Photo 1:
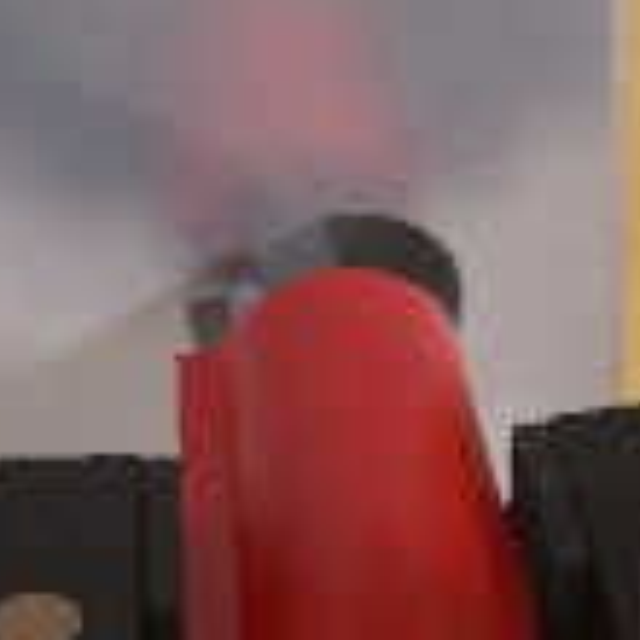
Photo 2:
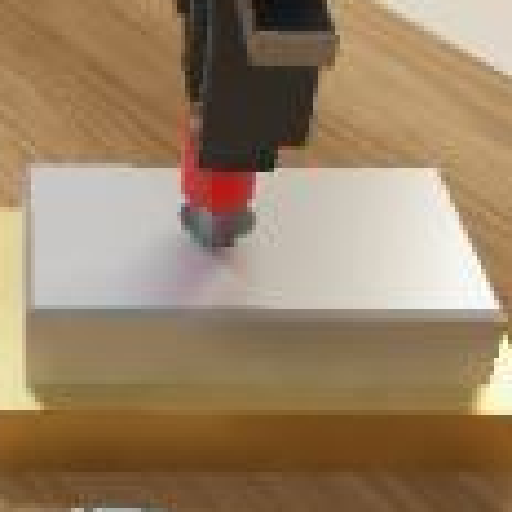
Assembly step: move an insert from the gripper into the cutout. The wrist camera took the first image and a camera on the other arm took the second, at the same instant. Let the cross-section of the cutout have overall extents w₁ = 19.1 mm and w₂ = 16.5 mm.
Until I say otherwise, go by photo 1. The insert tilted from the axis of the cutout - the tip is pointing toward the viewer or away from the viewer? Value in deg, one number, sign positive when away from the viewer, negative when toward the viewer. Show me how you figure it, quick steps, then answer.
Tip at (336, 365)
20 mm back along its center line: (368, 542)
If it were straight, that would be at (369, 542)
The difference has a component of 0.1 px toward the viewer
At about 12.5 px/mm, that's 0.1 / 12.5 = 0.0 mm
Its tail end leans asin(0.0 / 20) = 0° that way
Answer: 0
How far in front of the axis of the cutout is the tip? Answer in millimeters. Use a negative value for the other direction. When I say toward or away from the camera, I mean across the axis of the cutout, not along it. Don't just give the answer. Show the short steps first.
Photo 1: tip at (336, 365), cutout at (346, 314)
Photo 2: tip at (216, 190), cutout at (217, 216)
Let g be the gap along the axis, d the offset away from photo 1's camera, and s the offset to the right in photo 1
s ≈ -1.3 mm
In photo 1 it looks 3.4 mm out along the axis: 0.54 g + 0.84 d + 0.01 s = 3.4
In photo 2 it looks 5.6 mm out along the axis: 0.81 g + 0.18 d + 0.56 s = 5.6
Solving: g = 8.1 mm, d = -1.1 mm
Answer: 1.1
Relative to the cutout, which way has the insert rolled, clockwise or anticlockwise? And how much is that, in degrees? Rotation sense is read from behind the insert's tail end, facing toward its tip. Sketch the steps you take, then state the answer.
Across its tip, its midline runs from (196, 376) to (475, 351)
Matched to the cutout, that would run from (196, 378) to (475, 348)
So it's rolled about 1° clockwise
Answer: Clockwise, 1°
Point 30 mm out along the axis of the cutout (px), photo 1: (397, 571)
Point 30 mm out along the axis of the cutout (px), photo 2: (230, 100)
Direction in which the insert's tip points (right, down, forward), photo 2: [-0.02, 0.83, 0.55]
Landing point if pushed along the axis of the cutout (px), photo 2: (213, 220)
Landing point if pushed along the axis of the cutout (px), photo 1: (325, 305)
